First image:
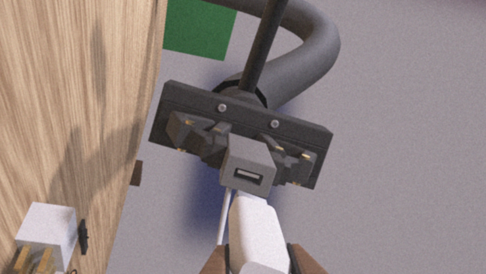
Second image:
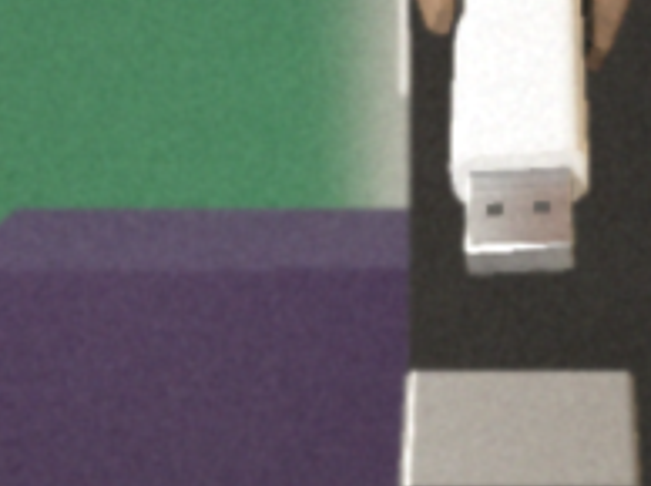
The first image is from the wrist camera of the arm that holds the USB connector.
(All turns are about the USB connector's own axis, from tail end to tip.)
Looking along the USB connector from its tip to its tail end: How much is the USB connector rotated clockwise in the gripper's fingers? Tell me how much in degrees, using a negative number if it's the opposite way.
-22
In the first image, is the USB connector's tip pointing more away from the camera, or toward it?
Away
